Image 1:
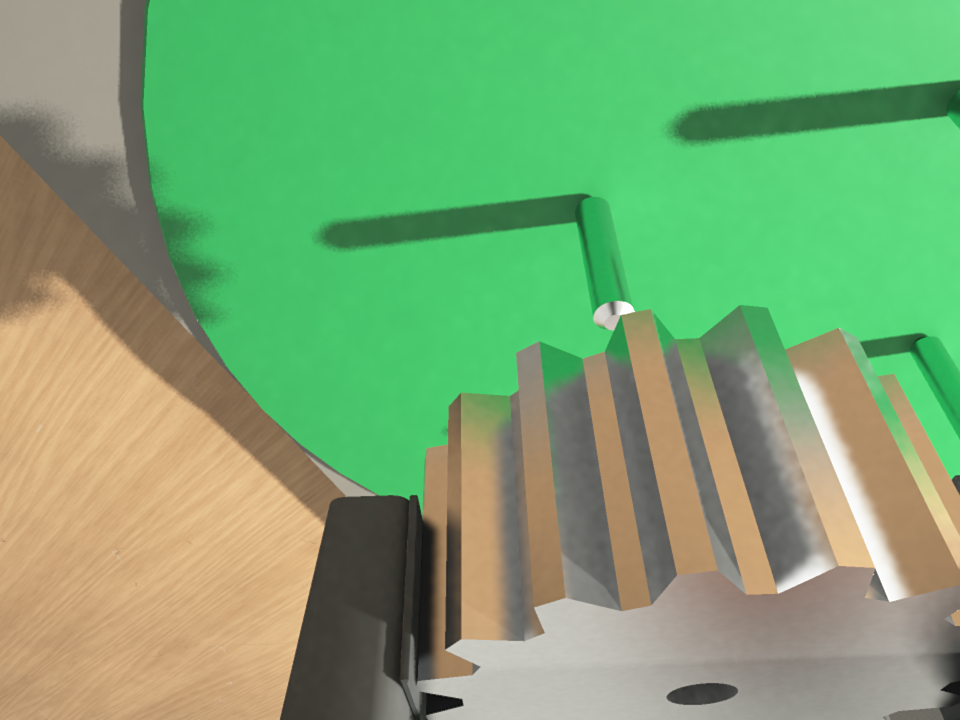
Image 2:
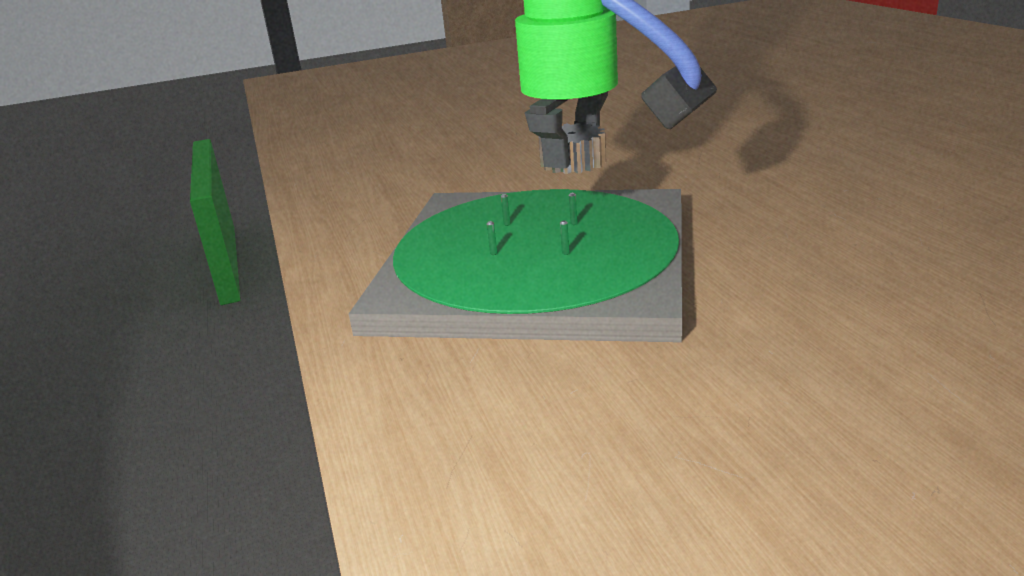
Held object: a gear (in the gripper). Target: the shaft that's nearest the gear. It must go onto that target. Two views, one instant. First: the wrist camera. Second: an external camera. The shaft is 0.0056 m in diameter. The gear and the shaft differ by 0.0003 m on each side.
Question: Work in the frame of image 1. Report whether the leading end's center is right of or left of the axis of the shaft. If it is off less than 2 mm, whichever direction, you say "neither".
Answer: neither

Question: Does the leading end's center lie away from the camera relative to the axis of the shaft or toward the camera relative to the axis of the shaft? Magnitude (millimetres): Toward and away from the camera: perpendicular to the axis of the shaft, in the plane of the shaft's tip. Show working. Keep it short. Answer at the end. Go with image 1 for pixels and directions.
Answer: Image 1: leading end at (654, 470), shaft at (615, 322)
Image 2: leading end at (573, 162), shaft at (572, 193)
Let g be the gap along the axis, d the offset away from image 1's camera, and s the offset to the right in image 1
s ≈ 0.9 mm
In image 1 it looks 16.9 mm out along the axis: 0.72 g + 0.69 d = 16.9
In image 2 it looks 2.2 mm across the axis (right is positive): -0.98 d - 0.19 s = 2.2
Solving: g = 25.8 mm, d = -2.4 mm
Final answer: Toward, 2.4 mm

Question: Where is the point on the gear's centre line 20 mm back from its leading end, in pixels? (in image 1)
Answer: (693, 655)

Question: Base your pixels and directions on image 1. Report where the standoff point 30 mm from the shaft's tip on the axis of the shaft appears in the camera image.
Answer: (655, 518)

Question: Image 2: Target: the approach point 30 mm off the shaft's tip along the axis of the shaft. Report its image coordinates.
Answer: (570, 156)

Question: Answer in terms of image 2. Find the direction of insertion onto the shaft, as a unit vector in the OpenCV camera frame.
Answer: [0.09, 0.88, 0.46]

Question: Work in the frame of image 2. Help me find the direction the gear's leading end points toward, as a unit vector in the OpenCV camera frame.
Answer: [0.09, 0.88, 0.46]

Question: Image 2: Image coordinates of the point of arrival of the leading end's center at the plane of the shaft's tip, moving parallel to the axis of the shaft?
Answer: (575, 193)

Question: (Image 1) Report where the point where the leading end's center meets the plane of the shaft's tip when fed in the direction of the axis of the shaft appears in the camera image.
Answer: (619, 309)

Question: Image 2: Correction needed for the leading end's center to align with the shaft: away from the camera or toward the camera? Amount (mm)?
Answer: Away, 1.4 mm

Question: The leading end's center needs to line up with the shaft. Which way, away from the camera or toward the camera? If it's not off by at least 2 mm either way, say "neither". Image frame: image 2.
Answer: neither
